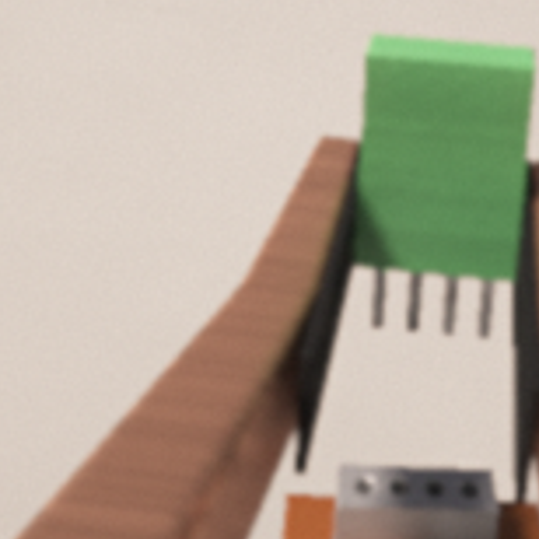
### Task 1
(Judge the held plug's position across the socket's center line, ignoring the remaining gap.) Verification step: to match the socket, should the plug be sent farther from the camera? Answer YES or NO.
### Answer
NO
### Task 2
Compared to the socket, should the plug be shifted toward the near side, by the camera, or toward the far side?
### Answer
Toward the near side, 3.1 mm.
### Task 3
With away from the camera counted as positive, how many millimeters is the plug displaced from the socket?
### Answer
3.1 mm
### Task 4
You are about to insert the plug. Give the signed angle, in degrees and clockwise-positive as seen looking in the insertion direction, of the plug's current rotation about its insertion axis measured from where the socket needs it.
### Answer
+7°
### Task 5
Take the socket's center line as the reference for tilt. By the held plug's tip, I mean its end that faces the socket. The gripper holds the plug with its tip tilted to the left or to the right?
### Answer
The tip is tilted to the right.
